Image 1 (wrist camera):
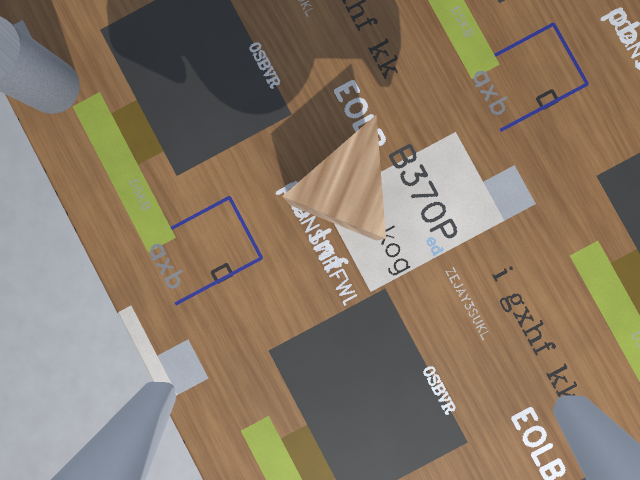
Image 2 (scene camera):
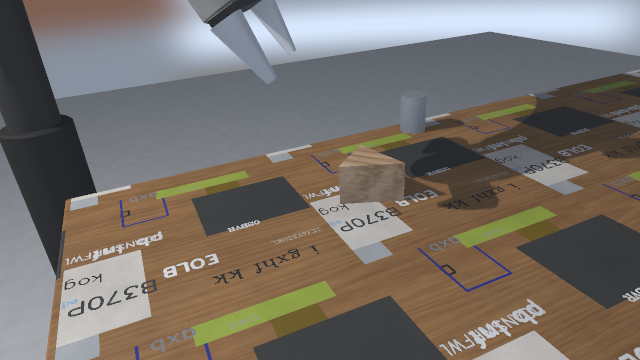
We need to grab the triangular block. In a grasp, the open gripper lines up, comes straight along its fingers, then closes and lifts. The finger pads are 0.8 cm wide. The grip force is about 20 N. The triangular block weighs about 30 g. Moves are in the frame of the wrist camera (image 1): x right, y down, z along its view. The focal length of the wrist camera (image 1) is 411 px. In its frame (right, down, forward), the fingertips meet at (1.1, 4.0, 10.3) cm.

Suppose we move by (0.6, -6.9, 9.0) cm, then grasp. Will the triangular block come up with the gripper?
No.

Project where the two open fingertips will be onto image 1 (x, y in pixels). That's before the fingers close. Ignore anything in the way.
(255, 175) and (457, 180)

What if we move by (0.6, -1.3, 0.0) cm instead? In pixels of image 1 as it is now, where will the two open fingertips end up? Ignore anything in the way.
(200, 338) and (580, 350)

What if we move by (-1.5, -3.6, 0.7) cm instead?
(129, 247) and (485, 256)

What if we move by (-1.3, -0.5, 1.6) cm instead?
(149, 353) and (477, 363)
